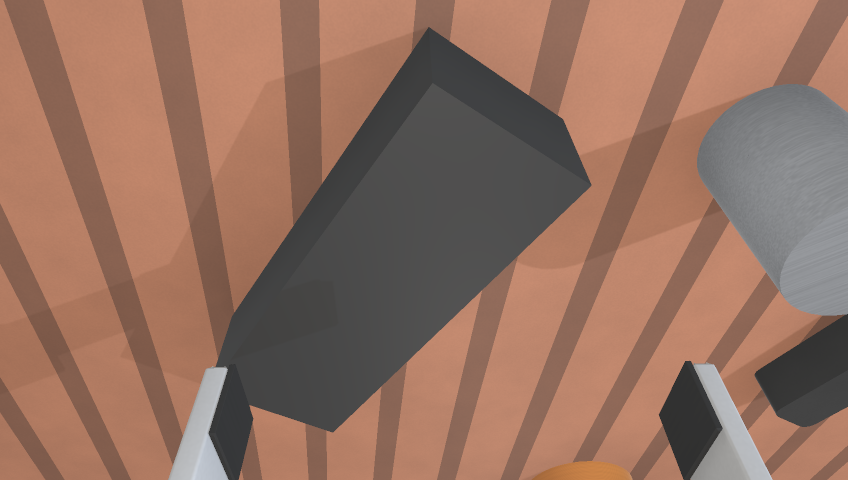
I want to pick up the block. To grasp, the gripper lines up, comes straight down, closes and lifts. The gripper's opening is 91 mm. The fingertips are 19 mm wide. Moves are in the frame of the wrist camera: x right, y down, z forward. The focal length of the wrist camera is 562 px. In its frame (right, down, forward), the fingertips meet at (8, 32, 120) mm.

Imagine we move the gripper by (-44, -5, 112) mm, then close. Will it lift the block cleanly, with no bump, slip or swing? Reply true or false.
false

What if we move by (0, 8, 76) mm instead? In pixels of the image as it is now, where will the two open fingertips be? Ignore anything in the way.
(314, 355) and (575, 353)
